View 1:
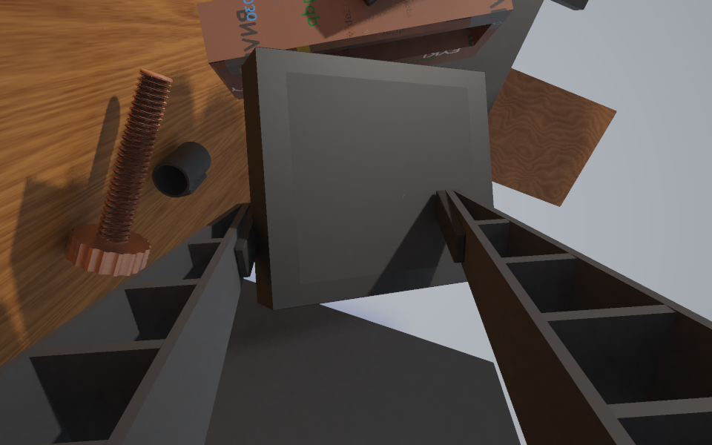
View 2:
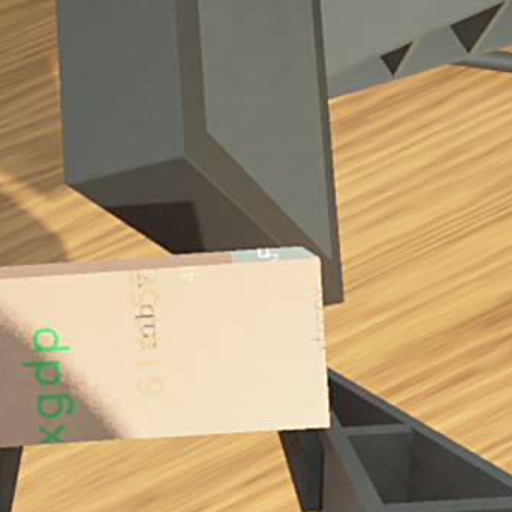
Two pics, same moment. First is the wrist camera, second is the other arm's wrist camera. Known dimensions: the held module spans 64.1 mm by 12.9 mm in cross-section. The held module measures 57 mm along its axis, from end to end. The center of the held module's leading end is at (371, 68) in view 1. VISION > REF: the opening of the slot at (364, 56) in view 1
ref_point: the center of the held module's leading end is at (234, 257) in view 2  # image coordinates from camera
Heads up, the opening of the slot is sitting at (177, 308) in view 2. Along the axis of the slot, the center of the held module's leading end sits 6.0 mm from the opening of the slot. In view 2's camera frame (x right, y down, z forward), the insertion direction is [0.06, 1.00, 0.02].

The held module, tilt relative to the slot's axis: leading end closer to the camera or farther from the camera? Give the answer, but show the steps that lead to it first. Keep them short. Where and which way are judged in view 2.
Leading end at (234, 257)
30 mm back along its center line: (219, 33)
If it were straight, that would be at (220, 18)
The difference has a component of 12.5 px farther from the camera
At about 3.3 px/mm, that's 12.5 / 3.3 = 3.8 mm
Its back end leans asin(3.8 / 30) = 7° that way, so its leading end points closer to the camera
Final answer: Closer
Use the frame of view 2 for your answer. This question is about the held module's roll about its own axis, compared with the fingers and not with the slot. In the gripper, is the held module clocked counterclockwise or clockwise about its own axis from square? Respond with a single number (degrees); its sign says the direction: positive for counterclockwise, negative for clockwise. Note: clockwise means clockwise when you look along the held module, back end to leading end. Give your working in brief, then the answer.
Across its leading end, its midline runs from (187, 266) to (284, 247)
Square in the fingers, that would run from (183, 259) to (285, 254)
So it's rolled about 27° clockwise
Final answer: -27
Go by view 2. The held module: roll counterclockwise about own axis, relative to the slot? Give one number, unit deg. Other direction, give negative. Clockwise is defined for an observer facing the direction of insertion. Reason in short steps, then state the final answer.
Across its leading end, its midline runs from (187, 266) to (284, 247)
Matched to the slot, that would run from (183, 260) to (286, 254)
So it's rolled about 24° clockwise
Final answer: -24
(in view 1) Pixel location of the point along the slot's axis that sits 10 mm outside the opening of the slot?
(371, 92)
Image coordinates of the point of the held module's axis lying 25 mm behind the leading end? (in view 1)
(378, 165)
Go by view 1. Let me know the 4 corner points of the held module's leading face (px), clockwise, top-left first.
(255, 45), (484, 71), (454, 84), (241, 65)
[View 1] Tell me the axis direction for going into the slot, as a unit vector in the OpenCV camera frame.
[-0.19, -0.98, -0.01]
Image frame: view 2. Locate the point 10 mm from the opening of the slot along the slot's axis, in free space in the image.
(172, 229)
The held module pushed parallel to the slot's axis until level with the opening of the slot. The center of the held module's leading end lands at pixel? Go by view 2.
(237, 304)
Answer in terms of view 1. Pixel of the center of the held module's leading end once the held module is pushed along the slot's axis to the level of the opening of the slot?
(367, 45)
